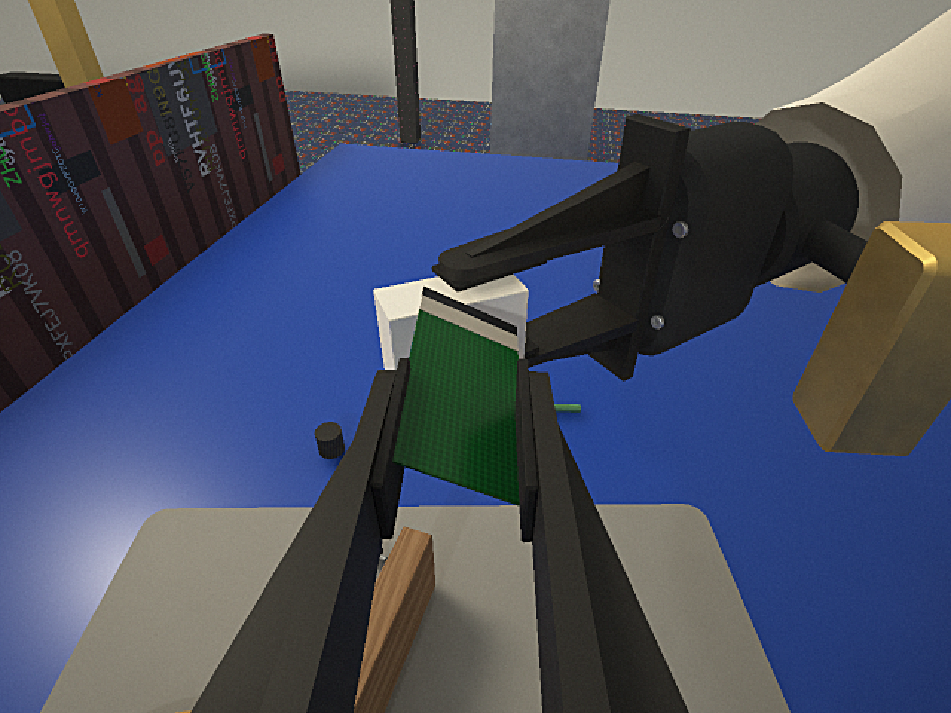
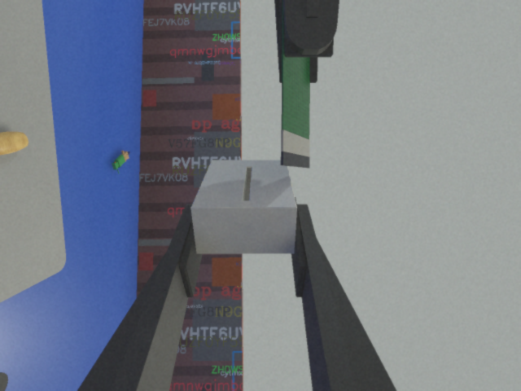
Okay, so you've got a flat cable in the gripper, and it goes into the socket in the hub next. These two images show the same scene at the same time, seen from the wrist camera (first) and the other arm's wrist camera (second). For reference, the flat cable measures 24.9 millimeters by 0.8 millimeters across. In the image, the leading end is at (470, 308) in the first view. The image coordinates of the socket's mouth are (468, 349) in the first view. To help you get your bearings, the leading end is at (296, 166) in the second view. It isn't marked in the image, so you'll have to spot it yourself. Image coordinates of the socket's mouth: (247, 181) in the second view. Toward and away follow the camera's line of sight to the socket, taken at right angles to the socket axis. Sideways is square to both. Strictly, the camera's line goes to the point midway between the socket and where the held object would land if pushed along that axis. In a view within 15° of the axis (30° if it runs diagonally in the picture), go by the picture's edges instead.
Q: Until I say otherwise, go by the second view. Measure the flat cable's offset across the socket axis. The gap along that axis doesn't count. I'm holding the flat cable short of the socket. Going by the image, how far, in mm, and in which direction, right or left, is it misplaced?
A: 15.8 mm, right
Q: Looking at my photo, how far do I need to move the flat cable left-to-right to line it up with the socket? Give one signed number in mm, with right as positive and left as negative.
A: -15.8 mm
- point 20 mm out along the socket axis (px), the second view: (246, 119)
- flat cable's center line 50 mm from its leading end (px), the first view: (461, 469)
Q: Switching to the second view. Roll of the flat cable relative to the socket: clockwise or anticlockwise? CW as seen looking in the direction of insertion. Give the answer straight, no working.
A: clockwise
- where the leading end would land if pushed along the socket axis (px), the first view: (463, 298)
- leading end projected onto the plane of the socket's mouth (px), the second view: (295, 180)
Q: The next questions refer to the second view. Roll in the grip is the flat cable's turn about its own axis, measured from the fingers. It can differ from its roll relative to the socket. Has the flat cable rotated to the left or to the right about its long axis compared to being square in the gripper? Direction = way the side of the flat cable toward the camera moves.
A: left
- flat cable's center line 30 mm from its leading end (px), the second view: (297, 71)
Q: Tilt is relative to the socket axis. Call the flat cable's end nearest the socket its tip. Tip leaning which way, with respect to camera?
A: Toward the camera.
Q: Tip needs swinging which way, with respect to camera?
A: Away from the camera.
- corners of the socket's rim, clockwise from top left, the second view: (246, 166), (251, 166), (249, 200), (242, 200)
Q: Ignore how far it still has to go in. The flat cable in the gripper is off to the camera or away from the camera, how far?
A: Away from the camera, 1.8 mm.
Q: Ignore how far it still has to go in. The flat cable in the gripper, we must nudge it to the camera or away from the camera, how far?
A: To the camera, 1.8 mm.
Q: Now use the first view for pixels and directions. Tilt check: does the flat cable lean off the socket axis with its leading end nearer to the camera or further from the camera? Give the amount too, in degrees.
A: further, 12°
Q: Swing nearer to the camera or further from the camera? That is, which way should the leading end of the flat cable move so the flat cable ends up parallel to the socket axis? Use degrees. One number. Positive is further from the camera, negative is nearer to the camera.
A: -12
